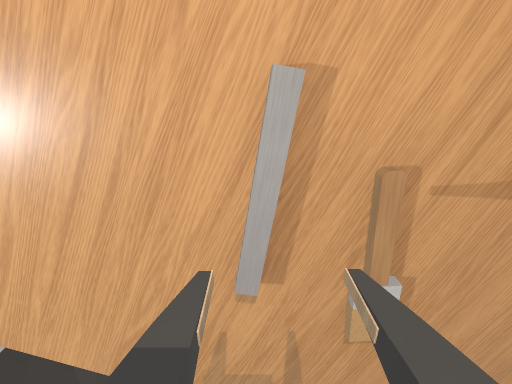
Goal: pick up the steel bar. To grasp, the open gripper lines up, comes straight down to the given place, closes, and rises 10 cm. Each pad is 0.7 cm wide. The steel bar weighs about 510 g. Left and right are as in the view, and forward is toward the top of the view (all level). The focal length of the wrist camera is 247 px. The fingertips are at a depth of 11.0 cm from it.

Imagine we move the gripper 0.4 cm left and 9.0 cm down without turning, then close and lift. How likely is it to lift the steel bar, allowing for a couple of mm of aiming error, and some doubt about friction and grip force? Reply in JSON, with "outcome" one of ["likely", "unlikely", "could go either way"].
{"outcome": "likely"}
